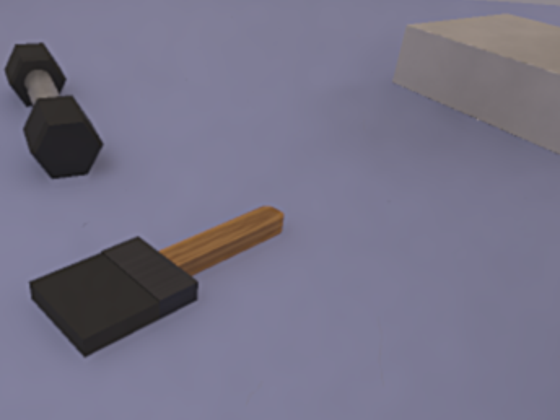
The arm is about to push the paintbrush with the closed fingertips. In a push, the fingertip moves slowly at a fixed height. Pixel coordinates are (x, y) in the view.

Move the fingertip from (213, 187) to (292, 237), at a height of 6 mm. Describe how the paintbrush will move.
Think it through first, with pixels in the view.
In the view, it goes mostly right.
The center of mass is at (156, 271).
The push's line passes above the center of mass.
Pushing right, above the center of mass, turns it clockwise.
Answer: It slides, and turns clockwise by about 20° (seen from above).
